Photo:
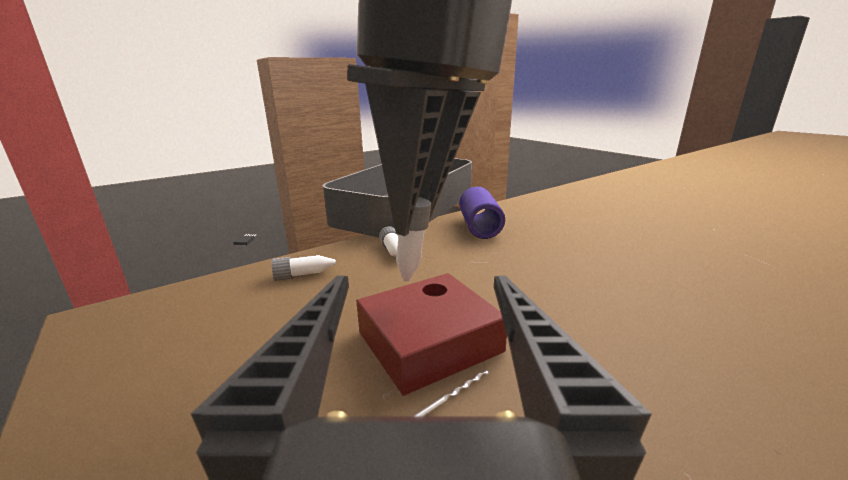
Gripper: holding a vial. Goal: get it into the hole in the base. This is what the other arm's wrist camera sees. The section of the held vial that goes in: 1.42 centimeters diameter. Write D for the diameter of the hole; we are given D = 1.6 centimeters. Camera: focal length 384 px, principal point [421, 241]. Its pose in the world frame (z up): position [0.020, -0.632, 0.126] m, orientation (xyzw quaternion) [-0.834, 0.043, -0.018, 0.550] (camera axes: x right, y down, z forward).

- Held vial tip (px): [406, 280]
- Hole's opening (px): [434, 289]
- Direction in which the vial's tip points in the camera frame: [-0.11, 0.91, 0.40]
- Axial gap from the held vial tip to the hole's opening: 14 mm
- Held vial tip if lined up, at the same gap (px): [434, 270]
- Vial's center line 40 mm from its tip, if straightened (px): [403, 215]
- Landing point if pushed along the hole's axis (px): [406, 300]
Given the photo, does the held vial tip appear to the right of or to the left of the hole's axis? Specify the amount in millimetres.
Left, 17 mm
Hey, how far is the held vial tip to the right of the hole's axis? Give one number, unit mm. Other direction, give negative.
-17
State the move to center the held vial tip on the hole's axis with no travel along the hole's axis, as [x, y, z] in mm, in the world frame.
[18.2, 10.5, 0.0]
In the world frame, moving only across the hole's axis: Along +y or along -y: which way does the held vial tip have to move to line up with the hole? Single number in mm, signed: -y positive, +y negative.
-11
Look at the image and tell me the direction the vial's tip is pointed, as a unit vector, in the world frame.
[-0.13, 0.03, -0.99]
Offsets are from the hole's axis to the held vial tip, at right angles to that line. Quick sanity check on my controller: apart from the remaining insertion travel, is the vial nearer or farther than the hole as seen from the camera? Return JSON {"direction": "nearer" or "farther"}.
{"direction": "nearer"}
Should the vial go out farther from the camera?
Yes
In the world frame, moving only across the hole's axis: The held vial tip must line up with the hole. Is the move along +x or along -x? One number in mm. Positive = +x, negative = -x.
18
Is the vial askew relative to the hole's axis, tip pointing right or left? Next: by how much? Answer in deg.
Left, 7.5°
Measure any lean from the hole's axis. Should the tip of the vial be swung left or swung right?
It should be swung right.
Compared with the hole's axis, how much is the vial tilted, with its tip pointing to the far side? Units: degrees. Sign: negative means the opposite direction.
0.9
